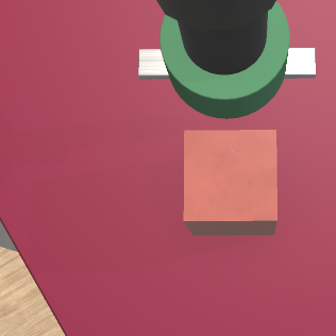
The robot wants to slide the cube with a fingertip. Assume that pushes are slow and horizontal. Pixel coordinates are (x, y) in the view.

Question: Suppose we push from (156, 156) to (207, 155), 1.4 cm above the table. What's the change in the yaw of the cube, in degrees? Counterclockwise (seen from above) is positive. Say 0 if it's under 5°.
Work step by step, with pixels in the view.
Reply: In the view, it goes mostly right.
The center of mass is at (232, 186). Projected to the push's height, it's at (232, 191).
The push's line passes above the center of mass.
Pushing right, above the center of mass, turns it clockwise.
Answer: -20
